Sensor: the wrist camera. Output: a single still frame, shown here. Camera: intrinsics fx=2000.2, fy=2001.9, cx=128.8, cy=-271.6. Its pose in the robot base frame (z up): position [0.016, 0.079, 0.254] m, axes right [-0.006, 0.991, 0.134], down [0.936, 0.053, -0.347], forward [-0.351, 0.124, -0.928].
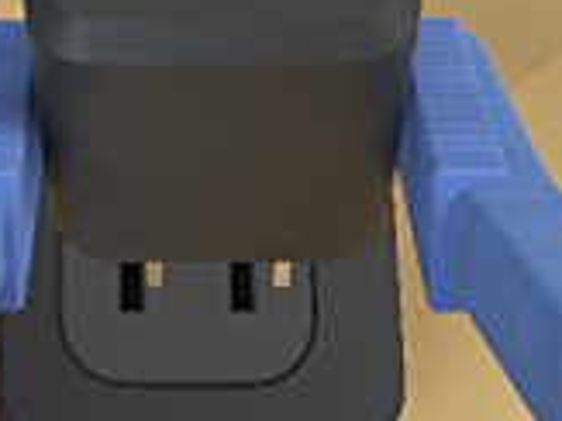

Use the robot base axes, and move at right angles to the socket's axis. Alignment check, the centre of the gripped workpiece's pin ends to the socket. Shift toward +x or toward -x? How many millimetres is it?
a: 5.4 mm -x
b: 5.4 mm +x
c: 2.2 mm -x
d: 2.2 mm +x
c
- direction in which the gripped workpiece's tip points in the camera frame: [0.03, 0.63, 0.78]
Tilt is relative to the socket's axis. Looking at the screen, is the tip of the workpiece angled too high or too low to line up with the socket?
Too low
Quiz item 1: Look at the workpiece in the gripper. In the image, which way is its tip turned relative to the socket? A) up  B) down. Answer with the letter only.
B
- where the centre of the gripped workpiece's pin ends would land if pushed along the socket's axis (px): (179, 297)
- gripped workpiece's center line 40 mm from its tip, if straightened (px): (300, 175)
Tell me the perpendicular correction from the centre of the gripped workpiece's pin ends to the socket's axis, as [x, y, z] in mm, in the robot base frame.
[-2.2, 1.0, -0.2]
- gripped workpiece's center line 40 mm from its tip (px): (220, 62)
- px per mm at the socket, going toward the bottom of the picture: 9.0
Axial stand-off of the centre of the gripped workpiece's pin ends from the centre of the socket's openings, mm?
Can't tell exactly when looking along the axis: about 5 to 29 mm. A look from the side would help.
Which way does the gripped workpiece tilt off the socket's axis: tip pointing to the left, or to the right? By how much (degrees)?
right, 9.1°
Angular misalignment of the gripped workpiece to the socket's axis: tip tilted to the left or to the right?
right
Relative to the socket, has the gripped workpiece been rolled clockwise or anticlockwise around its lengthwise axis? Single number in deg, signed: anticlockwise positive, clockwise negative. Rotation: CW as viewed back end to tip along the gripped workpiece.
-2.1
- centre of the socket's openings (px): (187, 277)
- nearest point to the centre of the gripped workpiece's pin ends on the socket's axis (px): (226, 236)
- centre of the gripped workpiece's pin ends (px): (217, 258)
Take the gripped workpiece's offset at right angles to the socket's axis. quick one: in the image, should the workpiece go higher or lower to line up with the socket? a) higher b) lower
a
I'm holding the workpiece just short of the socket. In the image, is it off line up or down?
down
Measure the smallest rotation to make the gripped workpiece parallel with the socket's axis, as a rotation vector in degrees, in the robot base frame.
[-9, 15, -1]
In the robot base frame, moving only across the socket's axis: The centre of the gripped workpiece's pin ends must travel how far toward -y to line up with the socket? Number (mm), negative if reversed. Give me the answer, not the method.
-1.0
